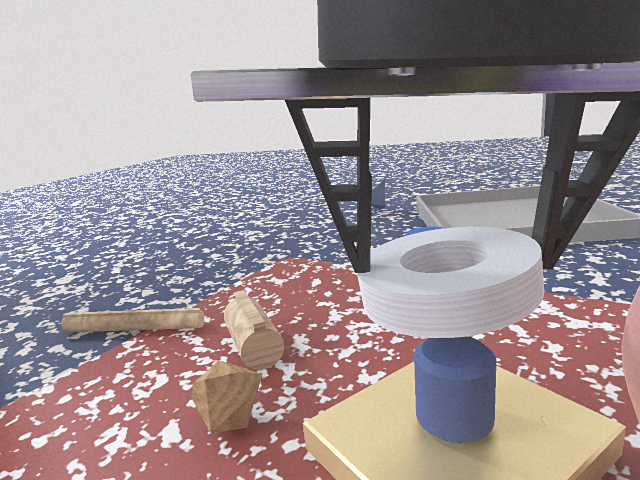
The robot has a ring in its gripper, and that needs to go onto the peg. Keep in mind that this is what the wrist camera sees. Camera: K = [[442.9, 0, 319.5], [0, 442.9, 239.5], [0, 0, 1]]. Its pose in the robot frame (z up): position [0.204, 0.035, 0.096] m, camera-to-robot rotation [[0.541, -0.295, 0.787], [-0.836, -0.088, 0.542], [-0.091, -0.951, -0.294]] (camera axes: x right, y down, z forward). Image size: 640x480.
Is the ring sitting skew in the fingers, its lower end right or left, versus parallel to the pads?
Right

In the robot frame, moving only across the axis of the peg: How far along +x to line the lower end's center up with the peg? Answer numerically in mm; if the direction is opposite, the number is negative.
-3.8

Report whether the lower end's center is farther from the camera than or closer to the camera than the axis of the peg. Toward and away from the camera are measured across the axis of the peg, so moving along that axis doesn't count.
Farther

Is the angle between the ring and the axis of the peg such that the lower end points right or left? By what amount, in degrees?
Right, 7°

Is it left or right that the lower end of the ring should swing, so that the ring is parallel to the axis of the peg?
Left

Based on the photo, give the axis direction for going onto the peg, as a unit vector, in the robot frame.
[0.00, 0.00, -1.00]

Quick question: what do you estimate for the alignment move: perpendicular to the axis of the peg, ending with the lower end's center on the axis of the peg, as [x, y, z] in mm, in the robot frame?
[-3.8, -2.6, 0.0]
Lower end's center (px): (448, 293)
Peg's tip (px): (454, 349)
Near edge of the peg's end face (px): (454, 367)
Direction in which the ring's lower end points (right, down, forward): [0.21, 0.94, 0.28]
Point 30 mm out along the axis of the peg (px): (453, 238)

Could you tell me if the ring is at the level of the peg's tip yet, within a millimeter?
No
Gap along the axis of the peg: 13.8 mm
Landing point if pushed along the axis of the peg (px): (448, 340)
